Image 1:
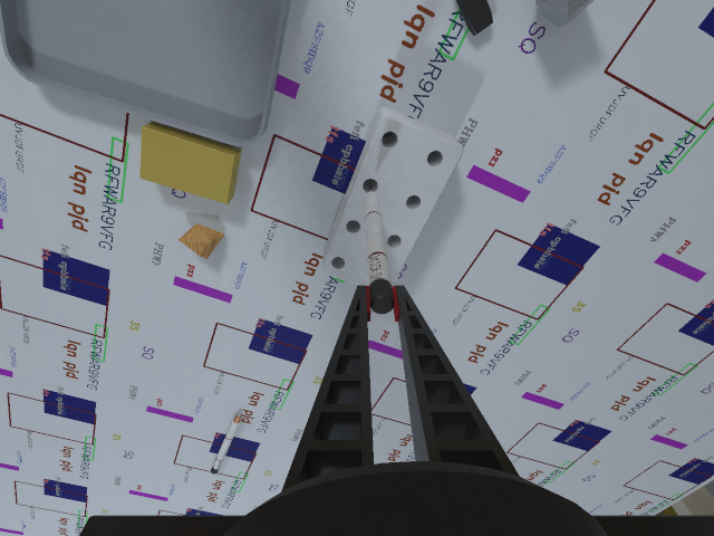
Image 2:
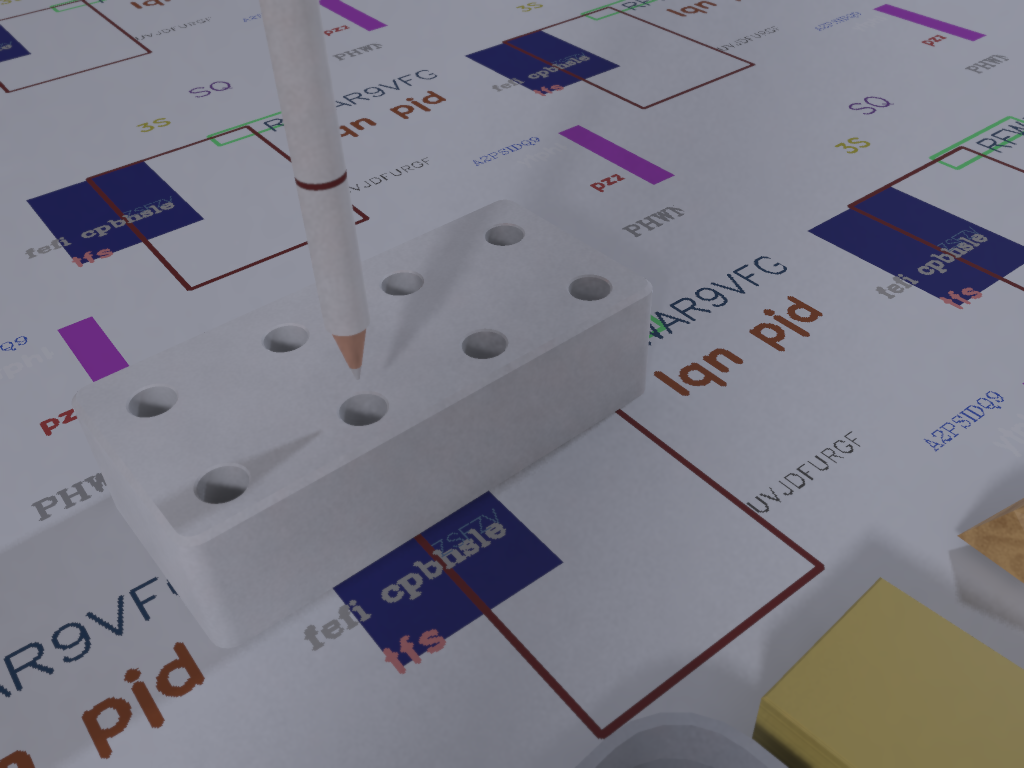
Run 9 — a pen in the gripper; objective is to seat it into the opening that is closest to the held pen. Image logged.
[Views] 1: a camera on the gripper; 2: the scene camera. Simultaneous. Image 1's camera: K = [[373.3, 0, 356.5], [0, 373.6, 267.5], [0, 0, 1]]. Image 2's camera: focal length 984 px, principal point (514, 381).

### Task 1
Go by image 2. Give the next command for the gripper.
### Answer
It's lined up and straight, so slide it straight in.
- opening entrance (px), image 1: (370, 186)
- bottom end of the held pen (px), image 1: (370, 190)
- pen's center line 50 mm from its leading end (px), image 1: (373, 219)
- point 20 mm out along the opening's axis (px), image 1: (371, 196)
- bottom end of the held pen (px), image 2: (357, 378)
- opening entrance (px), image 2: (362, 408)
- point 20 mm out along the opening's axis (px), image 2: (350, 337)
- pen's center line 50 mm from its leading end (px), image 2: (320, 170)
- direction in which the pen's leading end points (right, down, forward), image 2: [0.03, 0.76, 0.65]
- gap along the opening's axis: 9 mm
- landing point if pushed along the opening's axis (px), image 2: (362, 407)
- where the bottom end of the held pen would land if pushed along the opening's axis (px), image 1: (370, 186)
